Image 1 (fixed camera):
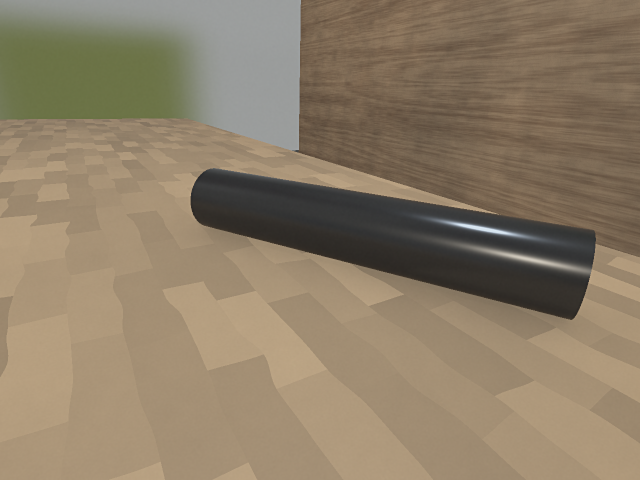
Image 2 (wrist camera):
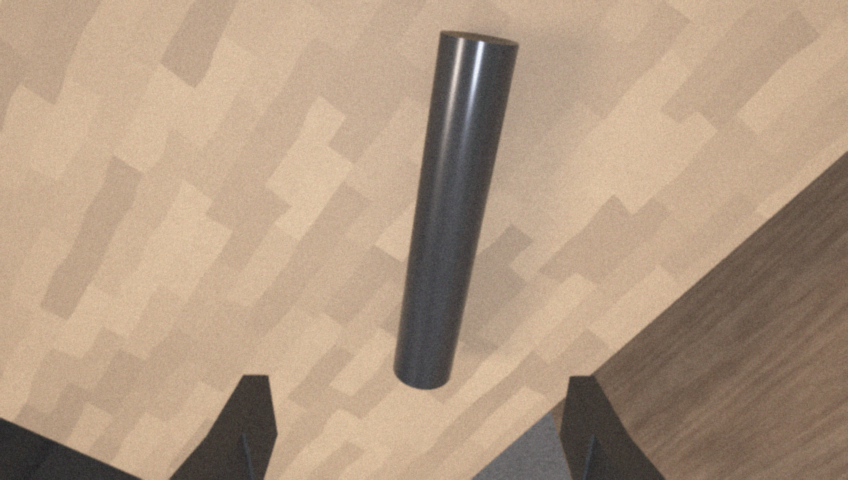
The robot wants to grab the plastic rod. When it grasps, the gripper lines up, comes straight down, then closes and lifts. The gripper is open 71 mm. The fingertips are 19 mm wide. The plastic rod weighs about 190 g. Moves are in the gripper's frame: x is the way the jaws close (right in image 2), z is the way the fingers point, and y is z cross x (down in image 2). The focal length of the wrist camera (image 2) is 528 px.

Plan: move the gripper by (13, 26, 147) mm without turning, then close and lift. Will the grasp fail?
Yes.

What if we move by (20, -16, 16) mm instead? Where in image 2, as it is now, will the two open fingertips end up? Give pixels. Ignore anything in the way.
(358, 313) and (632, 315)

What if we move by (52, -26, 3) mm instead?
(491, 309) and (800, 311)

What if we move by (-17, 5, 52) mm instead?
(264, 301) and (475, 302)

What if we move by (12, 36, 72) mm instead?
(359, 342) and (538, 343)
